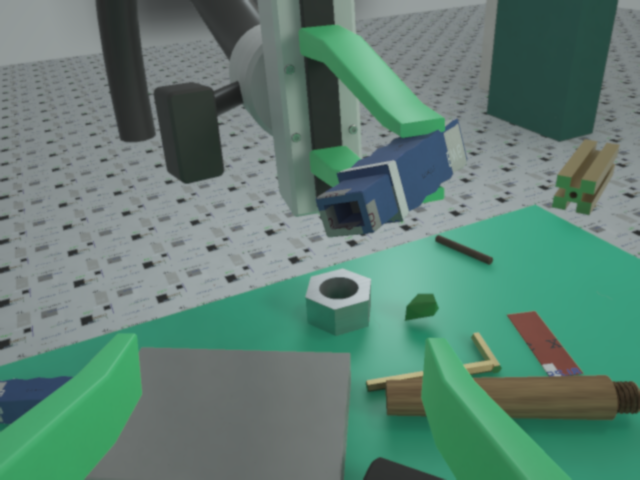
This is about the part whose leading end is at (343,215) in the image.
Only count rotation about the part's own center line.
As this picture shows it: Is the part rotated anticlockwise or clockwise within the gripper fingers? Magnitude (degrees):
15 deg anticlockwise

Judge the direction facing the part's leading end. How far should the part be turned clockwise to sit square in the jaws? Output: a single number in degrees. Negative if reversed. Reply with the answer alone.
+15

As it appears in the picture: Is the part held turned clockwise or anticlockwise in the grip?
anticlockwise
